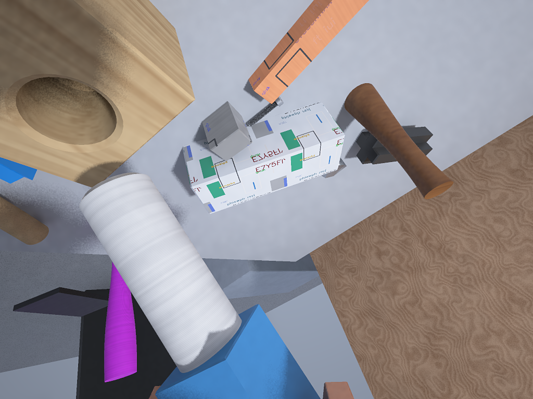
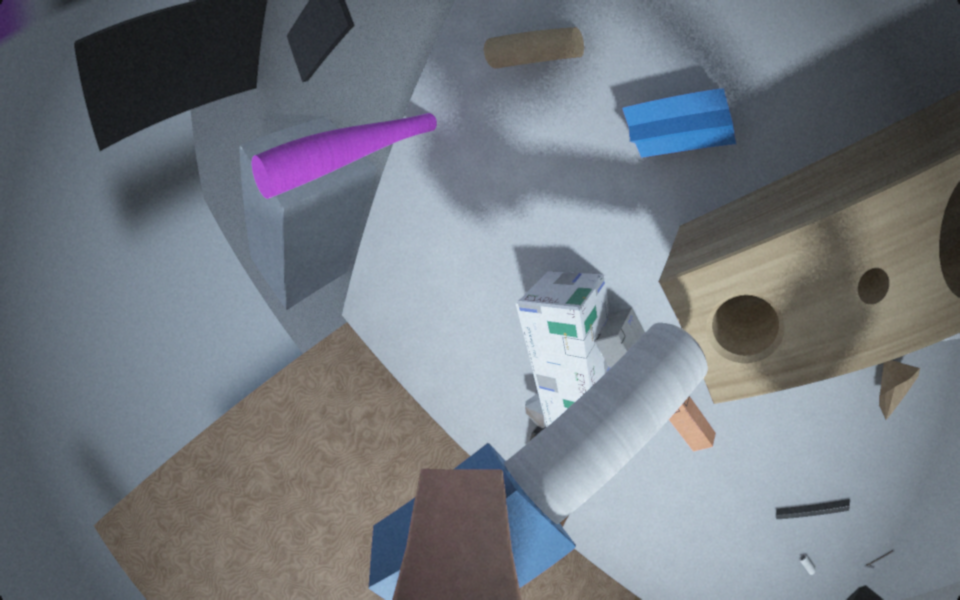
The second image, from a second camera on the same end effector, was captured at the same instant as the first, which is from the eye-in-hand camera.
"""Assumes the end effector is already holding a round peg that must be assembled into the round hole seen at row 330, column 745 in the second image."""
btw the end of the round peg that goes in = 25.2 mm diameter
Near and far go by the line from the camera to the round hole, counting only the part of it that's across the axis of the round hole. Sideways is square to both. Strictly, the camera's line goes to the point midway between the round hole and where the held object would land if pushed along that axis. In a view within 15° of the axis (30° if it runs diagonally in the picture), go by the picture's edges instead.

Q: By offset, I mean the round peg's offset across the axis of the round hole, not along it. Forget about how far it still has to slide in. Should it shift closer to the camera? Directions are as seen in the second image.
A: Yes
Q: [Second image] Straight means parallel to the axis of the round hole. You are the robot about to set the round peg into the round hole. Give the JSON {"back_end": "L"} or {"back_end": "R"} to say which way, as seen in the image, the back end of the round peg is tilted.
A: {"back_end": "L"}
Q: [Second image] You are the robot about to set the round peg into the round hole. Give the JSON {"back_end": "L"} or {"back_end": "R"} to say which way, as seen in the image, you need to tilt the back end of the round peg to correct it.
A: {"back_end": "R"}
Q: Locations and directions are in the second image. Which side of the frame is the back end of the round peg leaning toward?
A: Left
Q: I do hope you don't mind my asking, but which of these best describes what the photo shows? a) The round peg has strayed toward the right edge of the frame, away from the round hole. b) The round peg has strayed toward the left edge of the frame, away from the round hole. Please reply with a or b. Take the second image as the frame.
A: b
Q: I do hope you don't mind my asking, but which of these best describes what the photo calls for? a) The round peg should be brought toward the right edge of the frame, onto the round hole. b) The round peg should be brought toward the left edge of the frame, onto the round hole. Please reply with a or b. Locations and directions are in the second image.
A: a
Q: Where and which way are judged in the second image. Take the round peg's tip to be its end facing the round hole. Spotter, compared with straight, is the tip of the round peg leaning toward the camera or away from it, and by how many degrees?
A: Toward the camera, 17.0°
